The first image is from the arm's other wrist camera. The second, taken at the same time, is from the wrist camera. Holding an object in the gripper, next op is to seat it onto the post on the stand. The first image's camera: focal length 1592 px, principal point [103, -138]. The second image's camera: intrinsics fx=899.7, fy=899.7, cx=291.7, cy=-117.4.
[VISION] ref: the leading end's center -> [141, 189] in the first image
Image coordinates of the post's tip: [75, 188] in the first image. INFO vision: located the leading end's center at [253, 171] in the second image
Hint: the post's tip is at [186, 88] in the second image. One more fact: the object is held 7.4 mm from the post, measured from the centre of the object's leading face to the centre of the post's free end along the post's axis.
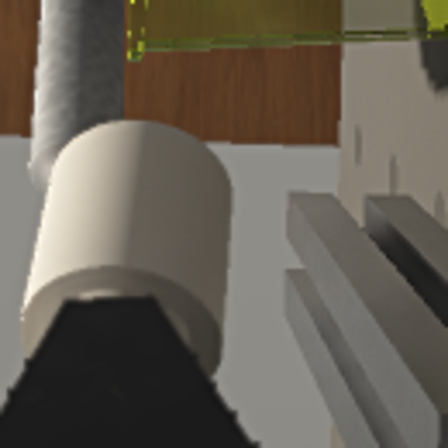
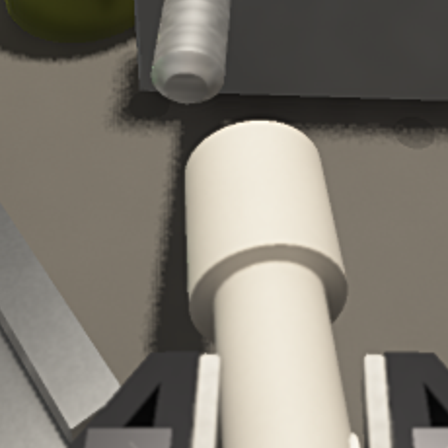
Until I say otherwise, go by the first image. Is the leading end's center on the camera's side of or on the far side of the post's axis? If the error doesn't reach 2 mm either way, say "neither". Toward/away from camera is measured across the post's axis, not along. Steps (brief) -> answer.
The first image: leading end at [141, 189], post at [75, 188]
The second image: leading end at [253, 171], post at [186, 88]
Let g be the gap along the axis, d the offset away from the first image's camera, and s the offset to the right in the first image
s ≈ 6.3 mm
In the first image it looks -0.1 mm out along the axis: 0.76 g + 0.65 d - 0.02 s = -0.1
In the second image it looks 9.4 mm across the axis (right is positive): -0.99 d + 0.12 s = 9.4
Solving: g = 7.5 mm, d = -8.7 mm
So: camera's side
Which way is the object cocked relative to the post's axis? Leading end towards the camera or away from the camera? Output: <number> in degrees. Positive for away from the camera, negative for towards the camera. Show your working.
If it were straight, the object would be seen about 49° from end-on
It's seen about 42° from end-on
Its rear end leans 49 - 42 = 7° towards the camera, so its leading end points away from the camera
So: 7
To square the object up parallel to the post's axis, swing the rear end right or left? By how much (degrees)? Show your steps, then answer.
Leading end at [141, 189]
10 mm back along its center line: [130, 268]
If it were straight, that would be at [141, 279]
The difference has a component of 11.3 px left
At about 11.64 px/mm, that's 11.3 / 11.64 = 1.0 mm
Its rear end leans asin(1.0 / 10) = 6° that way, so its leading end points right
So: right, 6°
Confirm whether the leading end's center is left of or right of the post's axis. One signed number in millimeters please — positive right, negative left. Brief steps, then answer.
Leading end at [141, 189], post at [75, 188]
Gap along the axis ≈ 7.4 mm
Pushed straight on, it lands at [141, 128]
Its miss has a component of 64.9 px right
Scale that way ≈ 10.37 px/mm
Offset = 64.9 / 10.37 = 6.3 mm
So: 6.3
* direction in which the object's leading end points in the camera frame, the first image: [0.11, -0.50, 0.86]
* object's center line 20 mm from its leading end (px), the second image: [271, 315]
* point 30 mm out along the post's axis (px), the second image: [156, 315]
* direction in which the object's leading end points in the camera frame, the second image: [-0.13, -0.46, 0.88]
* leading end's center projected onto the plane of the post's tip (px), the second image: [255, 124]
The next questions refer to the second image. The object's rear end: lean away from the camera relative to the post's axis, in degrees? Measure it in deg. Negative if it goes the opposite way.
-6
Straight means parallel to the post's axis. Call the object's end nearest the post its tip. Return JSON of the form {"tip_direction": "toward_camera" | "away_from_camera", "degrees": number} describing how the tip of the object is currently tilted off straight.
{"tip_direction": "away_from_camera", "degrees": 6}
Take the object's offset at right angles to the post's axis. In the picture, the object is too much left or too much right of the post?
Too much right
